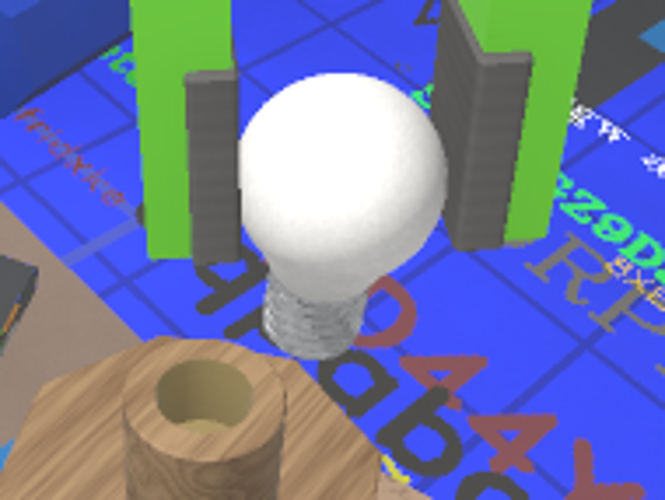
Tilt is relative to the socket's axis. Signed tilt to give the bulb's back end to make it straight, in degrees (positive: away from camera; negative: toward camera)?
+9°
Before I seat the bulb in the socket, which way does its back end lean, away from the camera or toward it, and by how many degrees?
Toward the camera, by 9 degrees.
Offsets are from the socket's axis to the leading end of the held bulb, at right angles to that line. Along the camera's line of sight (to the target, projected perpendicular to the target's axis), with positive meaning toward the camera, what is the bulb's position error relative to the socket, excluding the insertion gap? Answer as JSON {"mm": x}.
{"mm": -5.0}
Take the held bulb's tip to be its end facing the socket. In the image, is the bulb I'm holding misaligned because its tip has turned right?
No
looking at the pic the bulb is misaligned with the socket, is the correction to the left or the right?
to the left
